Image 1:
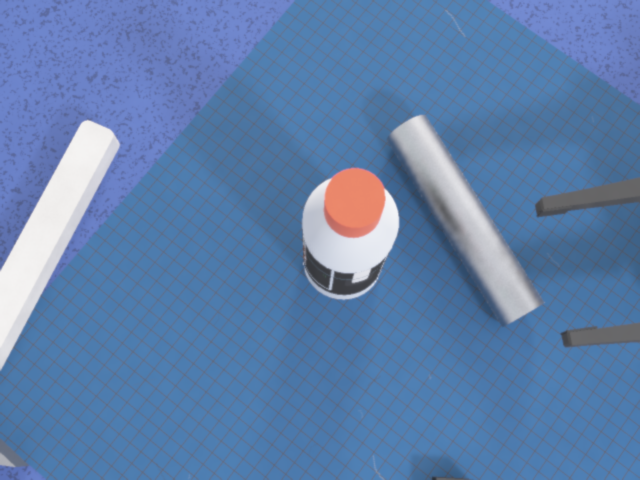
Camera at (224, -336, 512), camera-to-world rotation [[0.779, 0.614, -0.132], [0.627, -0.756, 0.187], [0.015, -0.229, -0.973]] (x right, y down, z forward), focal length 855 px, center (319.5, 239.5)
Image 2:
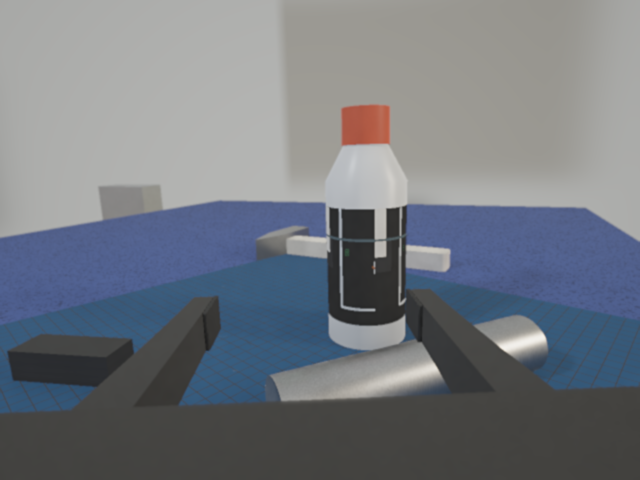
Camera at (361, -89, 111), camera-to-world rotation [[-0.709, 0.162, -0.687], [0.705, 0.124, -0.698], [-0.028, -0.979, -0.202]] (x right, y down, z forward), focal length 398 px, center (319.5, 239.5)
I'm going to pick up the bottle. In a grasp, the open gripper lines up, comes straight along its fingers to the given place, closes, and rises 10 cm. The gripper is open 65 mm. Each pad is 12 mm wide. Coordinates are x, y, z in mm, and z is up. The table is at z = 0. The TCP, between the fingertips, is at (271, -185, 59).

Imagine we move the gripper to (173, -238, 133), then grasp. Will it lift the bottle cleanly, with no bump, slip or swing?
Yes.

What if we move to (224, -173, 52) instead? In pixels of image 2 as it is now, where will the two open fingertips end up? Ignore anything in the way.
(335, 303) and (491, 297)

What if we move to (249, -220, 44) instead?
(225, 309) and (367, 304)
